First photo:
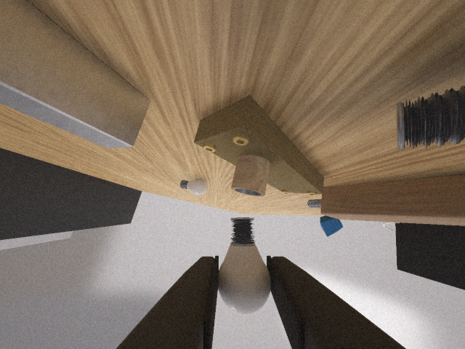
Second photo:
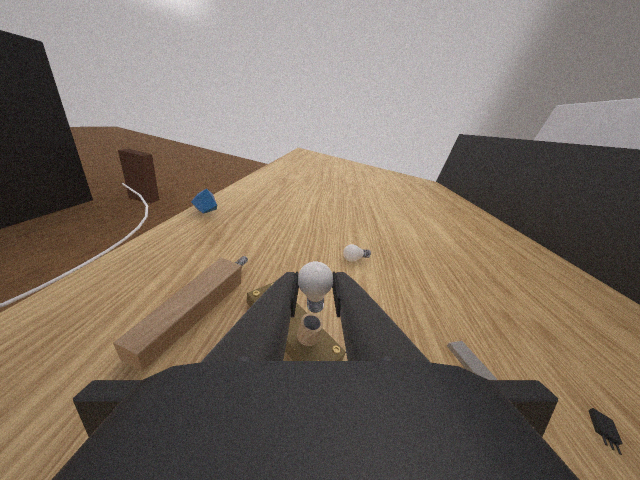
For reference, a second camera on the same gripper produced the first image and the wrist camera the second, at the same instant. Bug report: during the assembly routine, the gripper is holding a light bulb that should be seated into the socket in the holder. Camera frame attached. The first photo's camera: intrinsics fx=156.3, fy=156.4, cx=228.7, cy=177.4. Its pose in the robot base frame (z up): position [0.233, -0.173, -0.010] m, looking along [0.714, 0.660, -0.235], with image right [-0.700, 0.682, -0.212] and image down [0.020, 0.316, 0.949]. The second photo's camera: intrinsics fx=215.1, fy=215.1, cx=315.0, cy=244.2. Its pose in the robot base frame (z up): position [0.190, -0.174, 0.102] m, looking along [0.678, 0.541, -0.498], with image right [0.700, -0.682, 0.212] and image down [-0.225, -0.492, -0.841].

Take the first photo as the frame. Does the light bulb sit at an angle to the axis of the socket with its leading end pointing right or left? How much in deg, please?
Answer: 12 degrees left
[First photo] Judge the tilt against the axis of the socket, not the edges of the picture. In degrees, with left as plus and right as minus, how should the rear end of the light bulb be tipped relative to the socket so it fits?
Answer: +12°
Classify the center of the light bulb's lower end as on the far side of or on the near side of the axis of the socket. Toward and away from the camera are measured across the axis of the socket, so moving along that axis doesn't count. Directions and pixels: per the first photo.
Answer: far side
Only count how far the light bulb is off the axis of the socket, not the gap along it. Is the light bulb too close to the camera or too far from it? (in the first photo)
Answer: Too far
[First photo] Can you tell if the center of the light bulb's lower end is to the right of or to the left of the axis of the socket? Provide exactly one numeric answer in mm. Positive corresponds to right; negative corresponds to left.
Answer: 0
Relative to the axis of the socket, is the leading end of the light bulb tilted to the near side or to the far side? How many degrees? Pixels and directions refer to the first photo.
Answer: 3 degrees to the far side
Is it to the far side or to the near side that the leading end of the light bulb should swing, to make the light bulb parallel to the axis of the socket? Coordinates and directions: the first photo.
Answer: near side
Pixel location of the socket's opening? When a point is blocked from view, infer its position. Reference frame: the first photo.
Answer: x=247, y=192
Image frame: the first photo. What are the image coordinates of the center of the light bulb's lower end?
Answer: x=242, y=218
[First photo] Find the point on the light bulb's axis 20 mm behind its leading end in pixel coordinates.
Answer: x=243, y=264
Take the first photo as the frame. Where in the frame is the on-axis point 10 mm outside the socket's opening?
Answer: x=243, y=213
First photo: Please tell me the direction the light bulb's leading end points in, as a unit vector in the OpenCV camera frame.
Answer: [0.00, -0.95, 0.30]
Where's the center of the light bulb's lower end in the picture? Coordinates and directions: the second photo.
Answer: x=315, y=306
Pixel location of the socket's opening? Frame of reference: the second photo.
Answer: x=312, y=322
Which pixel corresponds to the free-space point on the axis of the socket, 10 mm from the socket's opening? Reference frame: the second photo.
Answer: x=314, y=312
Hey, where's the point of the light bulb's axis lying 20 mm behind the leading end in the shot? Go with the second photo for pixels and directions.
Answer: x=315, y=286
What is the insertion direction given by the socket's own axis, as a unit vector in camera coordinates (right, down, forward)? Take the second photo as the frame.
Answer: [-0.21, 0.84, 0.50]
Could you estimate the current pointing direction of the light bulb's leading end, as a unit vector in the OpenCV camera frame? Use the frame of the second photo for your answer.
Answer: [0.00, 0.83, 0.56]
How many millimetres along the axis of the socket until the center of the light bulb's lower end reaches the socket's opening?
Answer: 12 mm
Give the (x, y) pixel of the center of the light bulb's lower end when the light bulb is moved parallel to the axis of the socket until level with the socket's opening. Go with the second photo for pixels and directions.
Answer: x=311, y=318
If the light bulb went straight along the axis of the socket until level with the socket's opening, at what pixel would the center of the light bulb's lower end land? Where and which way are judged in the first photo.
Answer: x=246, y=193
